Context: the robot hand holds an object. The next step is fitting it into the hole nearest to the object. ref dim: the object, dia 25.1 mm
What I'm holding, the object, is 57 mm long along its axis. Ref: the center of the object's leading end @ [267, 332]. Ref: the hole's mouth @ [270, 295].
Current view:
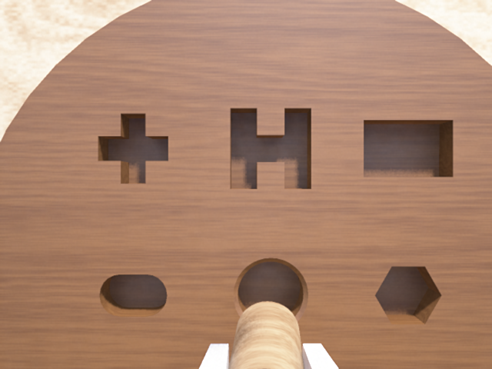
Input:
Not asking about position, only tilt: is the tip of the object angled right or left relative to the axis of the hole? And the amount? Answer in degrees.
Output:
Right, 3.2°
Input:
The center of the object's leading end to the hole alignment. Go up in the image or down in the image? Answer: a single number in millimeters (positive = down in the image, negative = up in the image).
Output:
-7.7
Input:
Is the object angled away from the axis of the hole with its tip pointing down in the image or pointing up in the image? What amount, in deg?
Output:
Up, 4.9°
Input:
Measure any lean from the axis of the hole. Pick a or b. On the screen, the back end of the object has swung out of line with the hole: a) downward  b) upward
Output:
a
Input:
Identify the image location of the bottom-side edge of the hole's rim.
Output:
[270, 328]
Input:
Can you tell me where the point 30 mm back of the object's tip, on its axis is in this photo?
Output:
[266, 366]
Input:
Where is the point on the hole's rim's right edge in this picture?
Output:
[303, 295]
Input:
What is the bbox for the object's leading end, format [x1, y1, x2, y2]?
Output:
[236, 301, 298, 362]
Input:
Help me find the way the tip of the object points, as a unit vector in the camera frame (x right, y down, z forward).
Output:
[0.06, -0.09, 0.99]
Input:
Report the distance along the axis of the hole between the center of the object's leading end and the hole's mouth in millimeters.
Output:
Unclear from nearly end-on: roughly 14 to 38 mm. A side view would help.
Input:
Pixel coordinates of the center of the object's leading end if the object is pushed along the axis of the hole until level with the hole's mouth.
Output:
[264, 312]
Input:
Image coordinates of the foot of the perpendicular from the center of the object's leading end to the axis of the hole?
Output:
[274, 312]
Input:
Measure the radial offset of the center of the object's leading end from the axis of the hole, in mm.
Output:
8.2 mm
